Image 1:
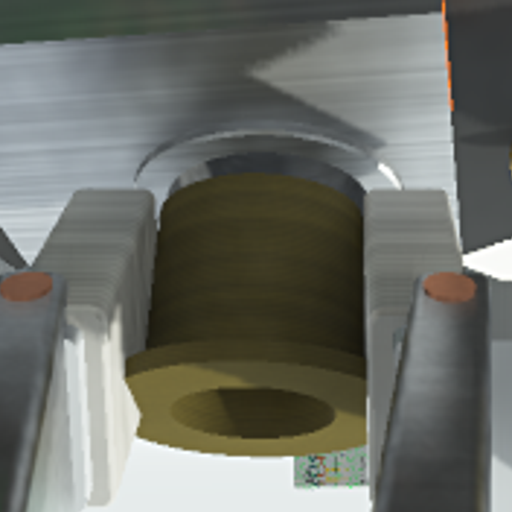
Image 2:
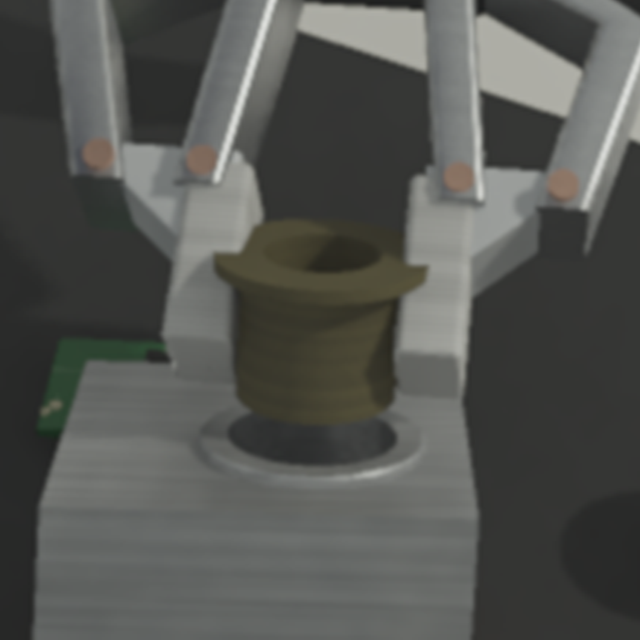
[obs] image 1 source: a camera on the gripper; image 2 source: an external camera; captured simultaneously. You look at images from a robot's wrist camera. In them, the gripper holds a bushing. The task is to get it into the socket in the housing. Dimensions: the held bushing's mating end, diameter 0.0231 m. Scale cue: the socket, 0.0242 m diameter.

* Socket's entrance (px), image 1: (268, 206)
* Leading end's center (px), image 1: (261, 221)
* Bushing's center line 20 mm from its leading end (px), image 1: (253, 405)
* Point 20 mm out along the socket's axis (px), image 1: (261, 375)
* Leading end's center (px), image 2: (315, 392)
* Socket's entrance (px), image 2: (312, 434)
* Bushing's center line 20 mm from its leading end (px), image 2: (322, 259)
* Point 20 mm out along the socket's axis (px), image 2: (320, 297)
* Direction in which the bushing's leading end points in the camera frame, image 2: [-0.06, 0.99, 0.14]
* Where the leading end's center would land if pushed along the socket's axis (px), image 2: (314, 422)
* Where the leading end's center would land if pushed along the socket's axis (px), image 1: (263, 186)
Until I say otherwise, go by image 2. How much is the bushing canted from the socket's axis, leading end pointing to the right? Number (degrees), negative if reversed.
0
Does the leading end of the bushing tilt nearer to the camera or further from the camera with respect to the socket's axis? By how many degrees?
Further, 2°
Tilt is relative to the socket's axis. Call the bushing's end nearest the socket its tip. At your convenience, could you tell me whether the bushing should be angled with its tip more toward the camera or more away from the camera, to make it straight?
Toward
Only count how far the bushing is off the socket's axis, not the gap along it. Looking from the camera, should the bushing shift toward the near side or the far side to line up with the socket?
Near side
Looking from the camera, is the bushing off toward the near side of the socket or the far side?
Far side
